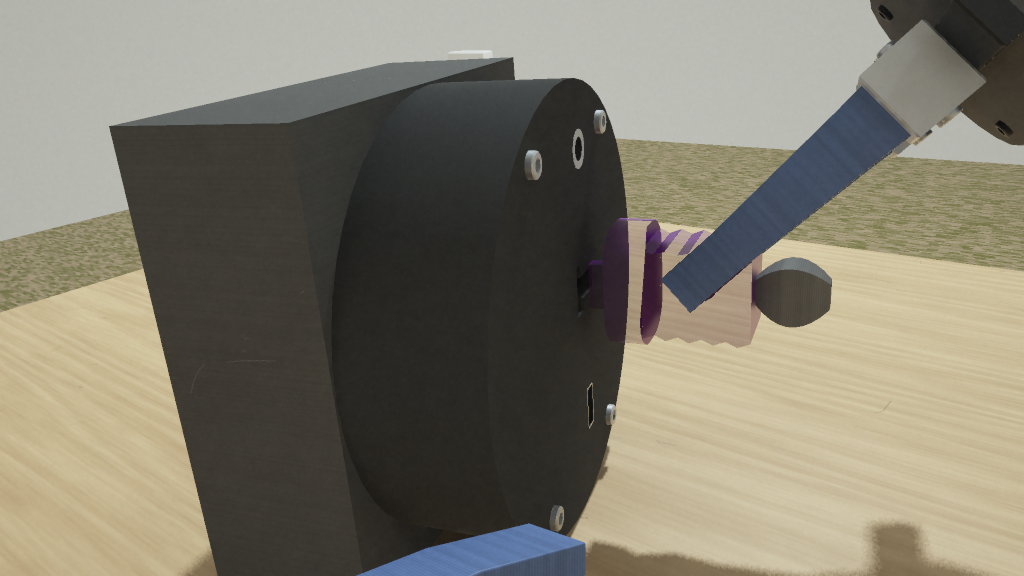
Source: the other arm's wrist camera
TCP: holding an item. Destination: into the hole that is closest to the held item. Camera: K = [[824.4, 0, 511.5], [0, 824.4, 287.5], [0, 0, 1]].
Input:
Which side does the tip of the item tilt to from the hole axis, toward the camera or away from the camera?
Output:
away

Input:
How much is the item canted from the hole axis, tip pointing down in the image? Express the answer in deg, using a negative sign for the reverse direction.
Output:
-1

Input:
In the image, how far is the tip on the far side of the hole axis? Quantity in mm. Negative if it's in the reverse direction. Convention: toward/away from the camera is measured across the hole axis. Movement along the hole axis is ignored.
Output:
0.5

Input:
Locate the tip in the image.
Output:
(595, 278)

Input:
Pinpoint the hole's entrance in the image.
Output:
(584, 284)

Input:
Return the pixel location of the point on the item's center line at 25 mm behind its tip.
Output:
(682, 284)

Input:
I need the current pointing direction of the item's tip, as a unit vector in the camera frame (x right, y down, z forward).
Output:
[-0.91, -0.07, 0.40]

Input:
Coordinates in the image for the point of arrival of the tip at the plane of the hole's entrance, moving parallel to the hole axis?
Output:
(585, 277)
